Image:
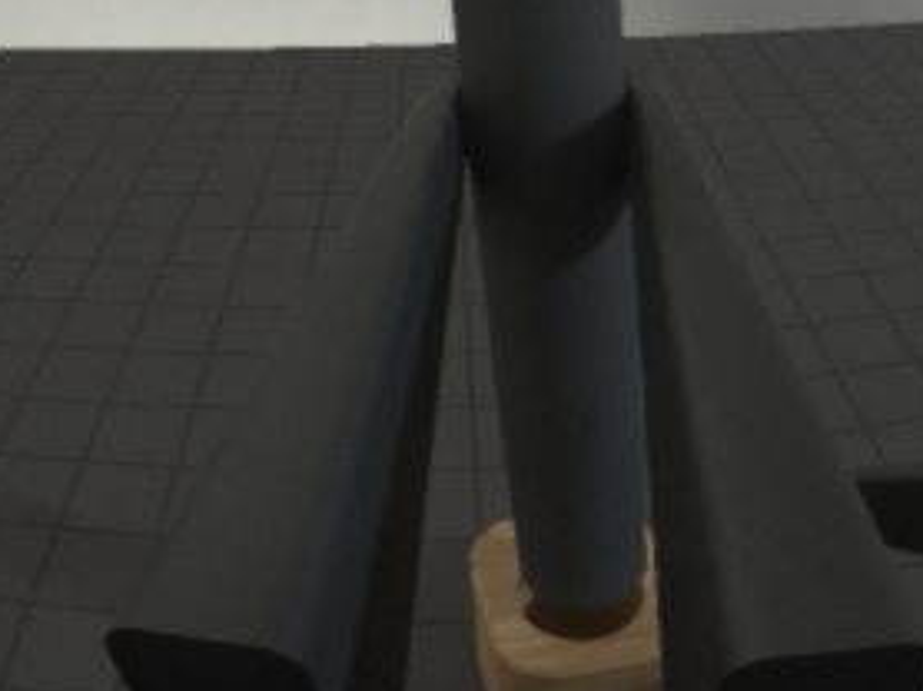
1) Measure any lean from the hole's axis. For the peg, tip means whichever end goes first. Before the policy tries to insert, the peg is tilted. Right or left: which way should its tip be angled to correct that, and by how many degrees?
Left, 3.7 degrees
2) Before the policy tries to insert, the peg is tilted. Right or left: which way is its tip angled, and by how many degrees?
Right, 3.7 degrees
